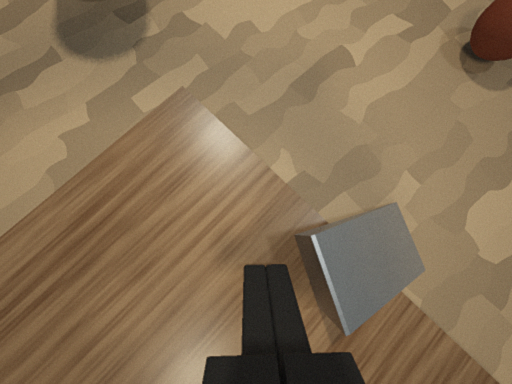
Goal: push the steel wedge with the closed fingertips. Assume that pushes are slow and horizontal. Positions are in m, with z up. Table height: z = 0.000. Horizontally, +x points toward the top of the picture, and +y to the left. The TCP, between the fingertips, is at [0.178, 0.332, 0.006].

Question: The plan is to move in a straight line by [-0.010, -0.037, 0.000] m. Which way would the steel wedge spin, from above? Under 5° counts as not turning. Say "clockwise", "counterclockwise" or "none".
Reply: counterclockwise
